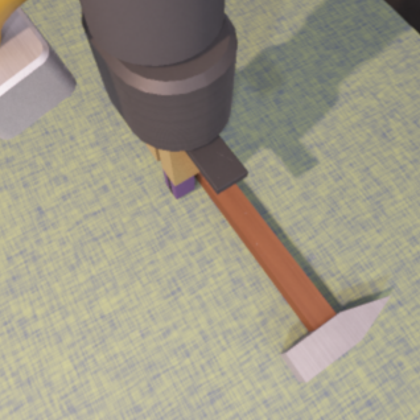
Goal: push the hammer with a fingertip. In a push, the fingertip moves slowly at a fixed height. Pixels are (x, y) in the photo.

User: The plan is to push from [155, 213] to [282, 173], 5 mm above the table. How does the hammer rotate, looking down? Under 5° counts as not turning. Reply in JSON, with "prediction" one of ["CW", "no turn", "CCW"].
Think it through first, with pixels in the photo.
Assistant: In the photo, it goes mostly right.
The center of mass is at [318, 322].
The push's line passes above the center of mass.
Pushing right, above the center of mass, turns it clockwise.
Answer: {"prediction": "CW"}
